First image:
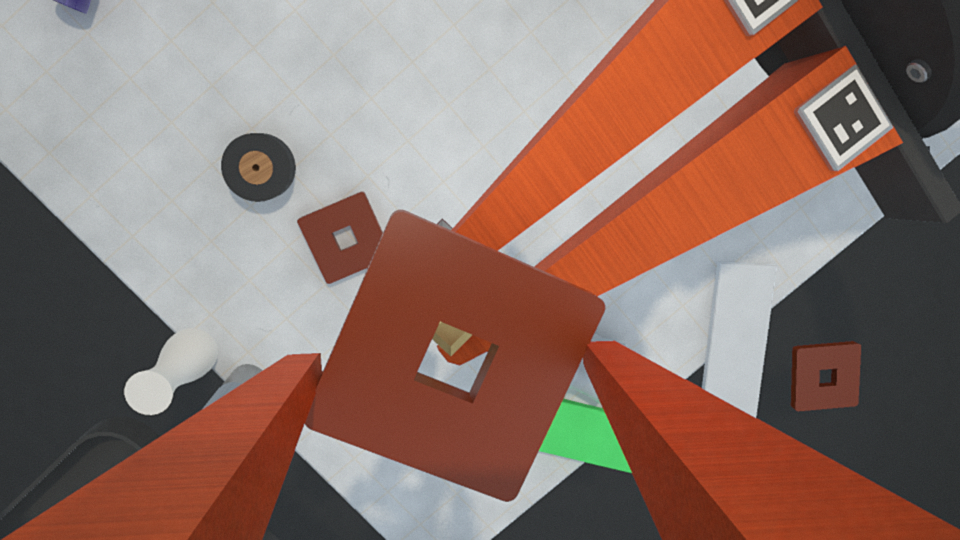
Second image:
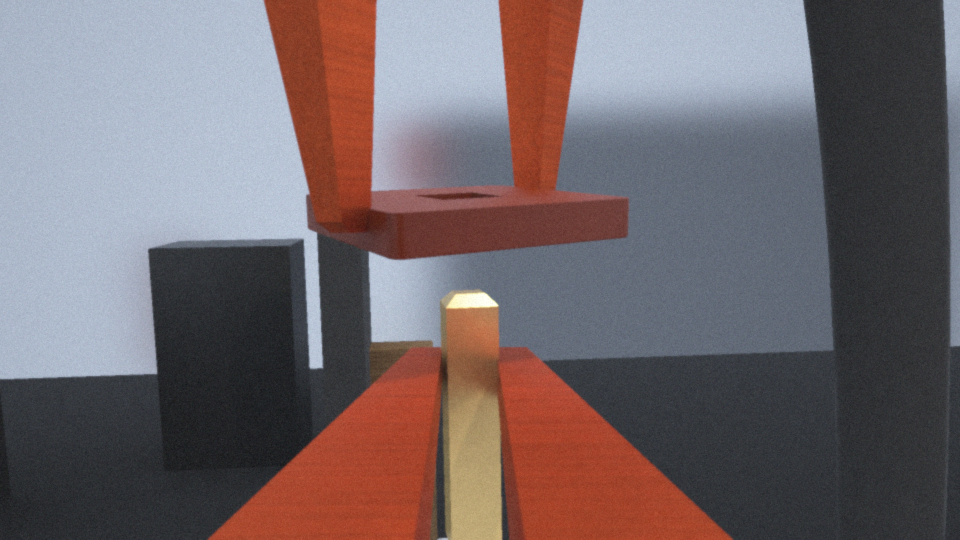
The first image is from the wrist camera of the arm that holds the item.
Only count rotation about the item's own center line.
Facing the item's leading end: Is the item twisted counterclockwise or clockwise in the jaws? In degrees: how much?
counterclockwise, 26°

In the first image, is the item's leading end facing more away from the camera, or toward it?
away

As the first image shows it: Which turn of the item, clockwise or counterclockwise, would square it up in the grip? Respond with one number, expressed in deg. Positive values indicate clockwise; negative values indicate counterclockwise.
-26
